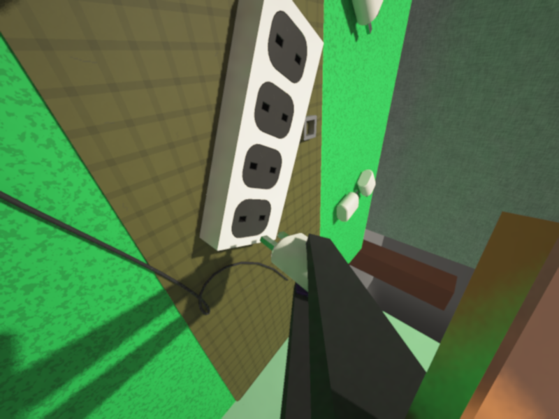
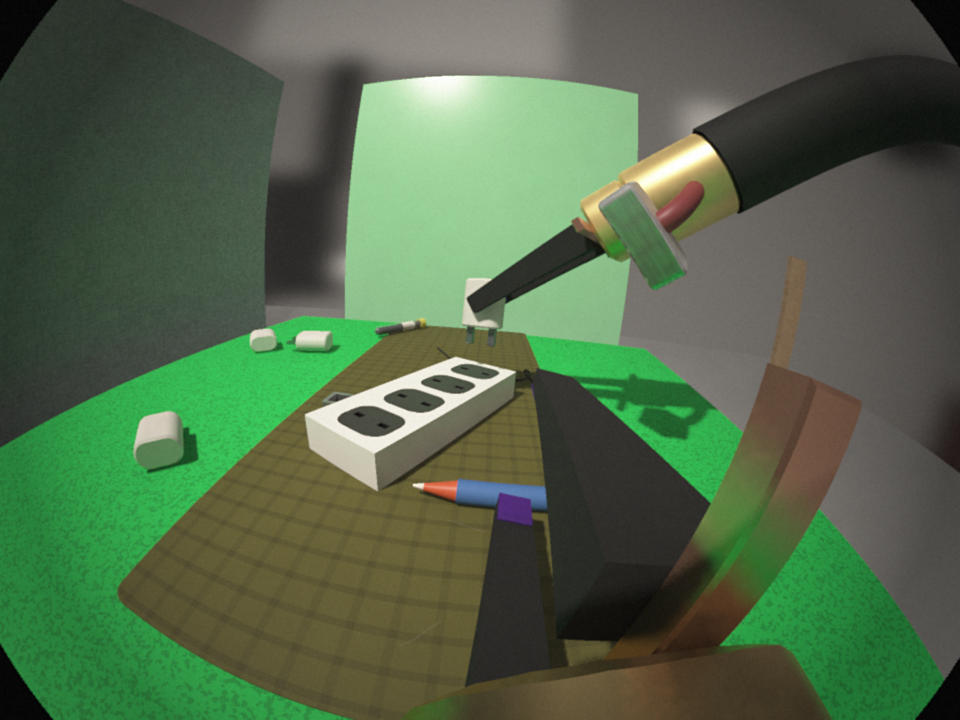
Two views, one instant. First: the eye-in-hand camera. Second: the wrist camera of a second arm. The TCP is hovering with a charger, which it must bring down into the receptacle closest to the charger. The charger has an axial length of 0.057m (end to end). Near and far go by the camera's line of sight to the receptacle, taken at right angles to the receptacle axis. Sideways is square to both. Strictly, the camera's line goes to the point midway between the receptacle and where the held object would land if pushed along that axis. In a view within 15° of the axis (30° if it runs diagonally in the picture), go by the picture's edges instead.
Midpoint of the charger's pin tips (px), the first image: (271, 235)
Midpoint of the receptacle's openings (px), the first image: (252, 218)
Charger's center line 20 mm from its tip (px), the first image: (291, 250)
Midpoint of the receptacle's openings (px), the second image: (475, 371)
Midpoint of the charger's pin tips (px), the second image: (480, 344)
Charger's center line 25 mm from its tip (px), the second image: (482, 316)
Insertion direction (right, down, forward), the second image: [-0.08, 0.95, 0.30]
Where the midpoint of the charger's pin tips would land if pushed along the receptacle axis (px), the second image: (478, 369)
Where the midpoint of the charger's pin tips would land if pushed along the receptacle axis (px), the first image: (251, 224)
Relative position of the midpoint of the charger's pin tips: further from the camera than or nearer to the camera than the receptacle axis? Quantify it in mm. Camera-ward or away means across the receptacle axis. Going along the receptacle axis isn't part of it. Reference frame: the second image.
Further, 4.9 mm
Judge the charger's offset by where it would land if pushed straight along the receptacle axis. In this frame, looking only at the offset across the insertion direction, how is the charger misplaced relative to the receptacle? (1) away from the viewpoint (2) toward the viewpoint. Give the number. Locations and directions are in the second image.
1
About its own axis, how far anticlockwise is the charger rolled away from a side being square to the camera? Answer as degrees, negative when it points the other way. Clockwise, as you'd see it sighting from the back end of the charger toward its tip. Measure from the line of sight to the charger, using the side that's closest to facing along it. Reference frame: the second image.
-29
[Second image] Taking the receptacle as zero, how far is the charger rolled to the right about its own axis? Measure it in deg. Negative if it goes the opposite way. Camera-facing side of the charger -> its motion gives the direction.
0
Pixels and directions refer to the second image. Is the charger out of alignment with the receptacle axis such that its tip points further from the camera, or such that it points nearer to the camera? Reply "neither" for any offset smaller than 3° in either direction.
Nearer
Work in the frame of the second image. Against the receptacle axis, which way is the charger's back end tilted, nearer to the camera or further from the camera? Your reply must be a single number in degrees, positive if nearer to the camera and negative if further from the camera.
-11
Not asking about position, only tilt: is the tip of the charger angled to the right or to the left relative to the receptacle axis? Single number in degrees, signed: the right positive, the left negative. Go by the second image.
-1
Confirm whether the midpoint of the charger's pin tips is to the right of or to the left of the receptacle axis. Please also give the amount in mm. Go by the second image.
Right, 2.8 mm
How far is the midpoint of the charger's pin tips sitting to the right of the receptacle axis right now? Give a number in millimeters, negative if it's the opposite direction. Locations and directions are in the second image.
+2.8
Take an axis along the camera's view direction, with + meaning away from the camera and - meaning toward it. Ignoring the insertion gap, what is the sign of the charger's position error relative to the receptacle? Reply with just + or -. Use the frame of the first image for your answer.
+
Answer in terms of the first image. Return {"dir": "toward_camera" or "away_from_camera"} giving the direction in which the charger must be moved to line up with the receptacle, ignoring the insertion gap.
{"dir": "toward_camera"}
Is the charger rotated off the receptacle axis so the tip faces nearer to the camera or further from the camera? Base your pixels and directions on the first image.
Nearer
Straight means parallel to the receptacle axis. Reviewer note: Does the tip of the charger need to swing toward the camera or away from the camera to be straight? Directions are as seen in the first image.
The tip needs to swing 8° away from the camera.
